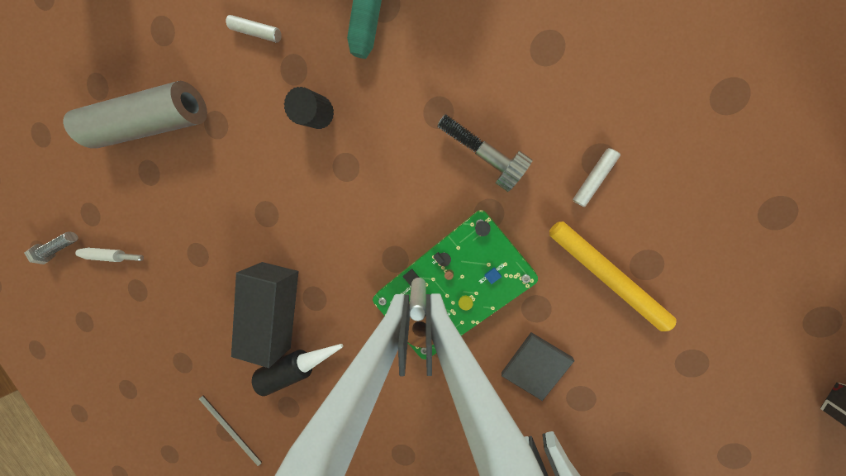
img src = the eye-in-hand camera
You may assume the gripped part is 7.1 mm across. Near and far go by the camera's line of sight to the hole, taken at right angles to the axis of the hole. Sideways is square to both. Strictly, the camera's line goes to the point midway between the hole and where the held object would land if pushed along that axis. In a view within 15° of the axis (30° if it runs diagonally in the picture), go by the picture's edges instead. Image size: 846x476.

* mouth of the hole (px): (420, 329)
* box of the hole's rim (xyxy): [412, 321, 428, 337]
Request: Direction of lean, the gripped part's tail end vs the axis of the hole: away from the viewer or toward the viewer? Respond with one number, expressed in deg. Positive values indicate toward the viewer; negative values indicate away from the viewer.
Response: -0.8
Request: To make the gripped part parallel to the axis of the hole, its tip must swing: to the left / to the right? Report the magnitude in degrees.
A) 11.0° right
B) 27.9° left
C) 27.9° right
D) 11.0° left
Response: A
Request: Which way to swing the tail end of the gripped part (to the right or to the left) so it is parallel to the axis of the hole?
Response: left
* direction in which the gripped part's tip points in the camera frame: [0.01, -0.28, 0.96]
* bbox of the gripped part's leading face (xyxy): [412, 278, 424, 289]
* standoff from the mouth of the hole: 8 mm
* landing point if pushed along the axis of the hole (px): (421, 278)
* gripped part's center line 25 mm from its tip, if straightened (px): (407, 303)
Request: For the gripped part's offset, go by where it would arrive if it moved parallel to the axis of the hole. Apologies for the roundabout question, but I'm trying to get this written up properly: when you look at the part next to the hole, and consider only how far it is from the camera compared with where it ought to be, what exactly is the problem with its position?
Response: It's too close to the camera
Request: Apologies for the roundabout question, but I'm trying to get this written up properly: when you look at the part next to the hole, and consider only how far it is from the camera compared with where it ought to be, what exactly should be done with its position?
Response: Move it farther from the camera
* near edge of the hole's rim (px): (423, 322)
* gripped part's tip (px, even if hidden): (418, 283)
